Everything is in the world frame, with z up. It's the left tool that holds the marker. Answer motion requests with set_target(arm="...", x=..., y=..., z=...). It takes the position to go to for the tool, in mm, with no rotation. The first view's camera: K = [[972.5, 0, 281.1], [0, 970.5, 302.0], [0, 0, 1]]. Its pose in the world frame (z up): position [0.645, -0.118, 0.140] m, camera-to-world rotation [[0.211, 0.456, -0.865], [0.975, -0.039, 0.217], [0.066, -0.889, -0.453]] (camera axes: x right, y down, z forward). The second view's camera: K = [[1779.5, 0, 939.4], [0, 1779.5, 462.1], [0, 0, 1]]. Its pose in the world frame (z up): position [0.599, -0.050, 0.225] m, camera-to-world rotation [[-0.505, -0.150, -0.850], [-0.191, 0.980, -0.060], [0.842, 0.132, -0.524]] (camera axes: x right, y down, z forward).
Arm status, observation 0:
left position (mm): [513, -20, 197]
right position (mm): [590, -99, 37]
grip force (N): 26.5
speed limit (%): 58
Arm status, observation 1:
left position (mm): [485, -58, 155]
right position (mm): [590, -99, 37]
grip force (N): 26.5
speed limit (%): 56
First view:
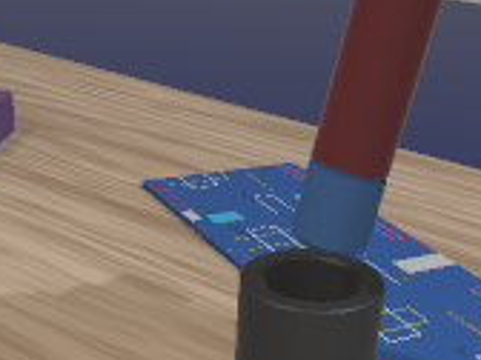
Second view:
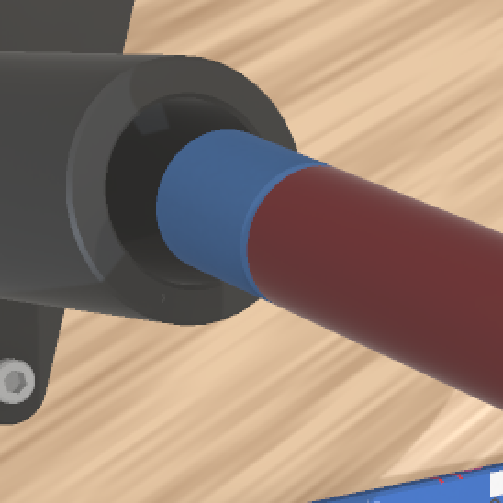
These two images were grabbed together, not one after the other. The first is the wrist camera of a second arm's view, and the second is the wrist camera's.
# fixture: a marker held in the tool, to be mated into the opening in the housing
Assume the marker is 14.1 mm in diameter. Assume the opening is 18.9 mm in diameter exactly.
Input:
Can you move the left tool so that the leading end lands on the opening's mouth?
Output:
set_target(arm="left", x=481, y=-59, z=146)
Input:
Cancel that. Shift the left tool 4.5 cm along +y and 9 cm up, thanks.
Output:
set_target(arm="left", x=485, y=-13, z=245)
